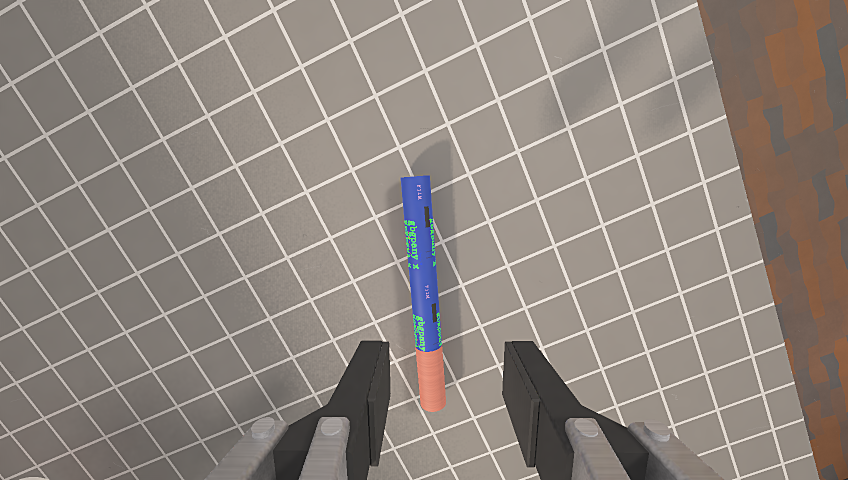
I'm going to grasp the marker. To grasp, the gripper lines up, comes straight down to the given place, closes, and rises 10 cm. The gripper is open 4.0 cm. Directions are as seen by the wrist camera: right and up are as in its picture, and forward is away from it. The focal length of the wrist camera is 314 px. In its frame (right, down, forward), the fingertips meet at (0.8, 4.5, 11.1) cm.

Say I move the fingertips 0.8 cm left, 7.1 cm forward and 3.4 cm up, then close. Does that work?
Yes.
